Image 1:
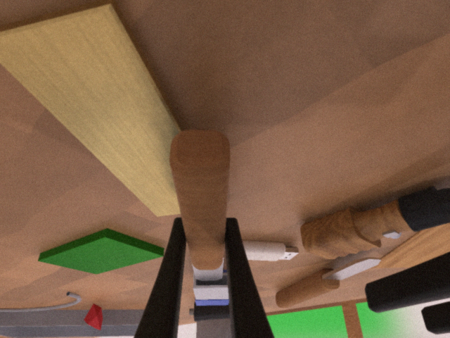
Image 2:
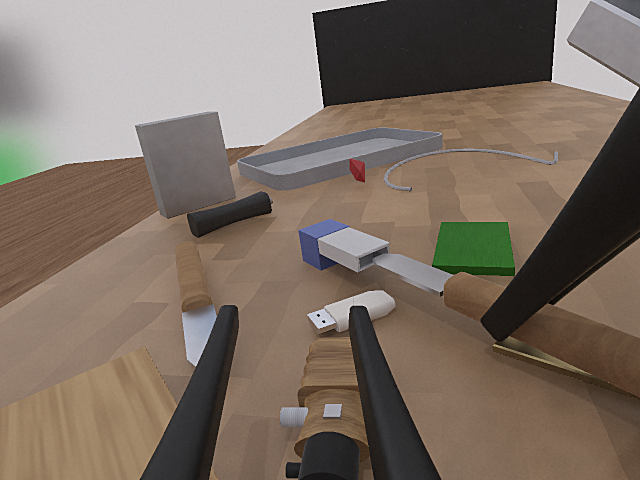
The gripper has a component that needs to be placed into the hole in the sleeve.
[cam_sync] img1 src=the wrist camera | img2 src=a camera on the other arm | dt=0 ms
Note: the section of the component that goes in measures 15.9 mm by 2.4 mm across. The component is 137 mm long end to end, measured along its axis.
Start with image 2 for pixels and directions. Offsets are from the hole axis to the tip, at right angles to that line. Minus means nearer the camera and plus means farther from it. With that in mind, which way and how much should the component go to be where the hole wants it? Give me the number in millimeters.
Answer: -1.3 mm
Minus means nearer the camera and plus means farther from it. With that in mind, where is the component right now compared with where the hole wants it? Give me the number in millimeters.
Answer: +1.3 mm
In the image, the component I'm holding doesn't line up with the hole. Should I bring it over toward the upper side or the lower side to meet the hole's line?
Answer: lower
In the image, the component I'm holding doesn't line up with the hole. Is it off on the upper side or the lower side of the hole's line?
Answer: upper
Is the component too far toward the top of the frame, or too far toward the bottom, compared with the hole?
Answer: Too far toward the top
